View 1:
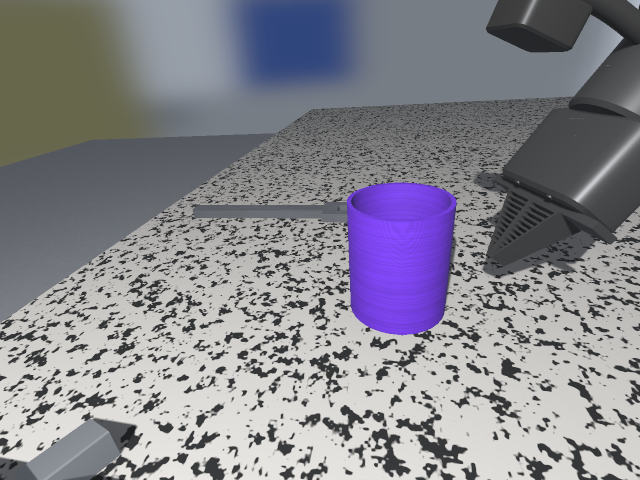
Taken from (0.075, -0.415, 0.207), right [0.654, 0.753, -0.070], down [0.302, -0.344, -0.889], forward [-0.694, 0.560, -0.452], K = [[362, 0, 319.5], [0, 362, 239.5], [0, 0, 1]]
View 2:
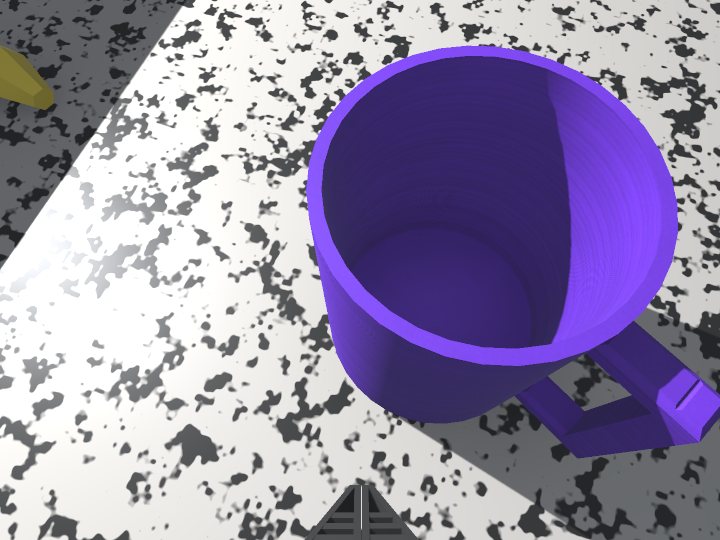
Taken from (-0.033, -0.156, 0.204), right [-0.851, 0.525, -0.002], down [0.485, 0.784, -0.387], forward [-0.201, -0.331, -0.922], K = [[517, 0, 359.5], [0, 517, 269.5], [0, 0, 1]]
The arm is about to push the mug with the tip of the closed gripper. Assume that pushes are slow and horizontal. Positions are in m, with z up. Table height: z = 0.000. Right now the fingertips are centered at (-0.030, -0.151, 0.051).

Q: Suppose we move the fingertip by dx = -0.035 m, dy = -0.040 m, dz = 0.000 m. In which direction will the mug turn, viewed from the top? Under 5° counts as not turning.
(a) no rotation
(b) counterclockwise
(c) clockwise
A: c

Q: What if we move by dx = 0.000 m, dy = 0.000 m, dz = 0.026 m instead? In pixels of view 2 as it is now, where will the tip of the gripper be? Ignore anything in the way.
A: (361, 516)
